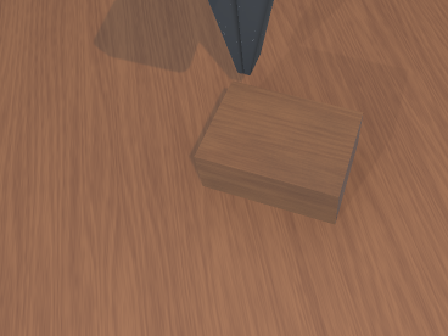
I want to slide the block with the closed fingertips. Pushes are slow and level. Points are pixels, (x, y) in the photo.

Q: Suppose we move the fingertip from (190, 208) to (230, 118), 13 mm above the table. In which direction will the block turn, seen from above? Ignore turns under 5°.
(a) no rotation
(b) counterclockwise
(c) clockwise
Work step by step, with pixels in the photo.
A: In the photo, it goes mostly up.
The center of mass is at (281, 149).
The push's line passes left of the center of mass.
Pushing up, left of the center of mass, turns it clockwise.
Answer: c
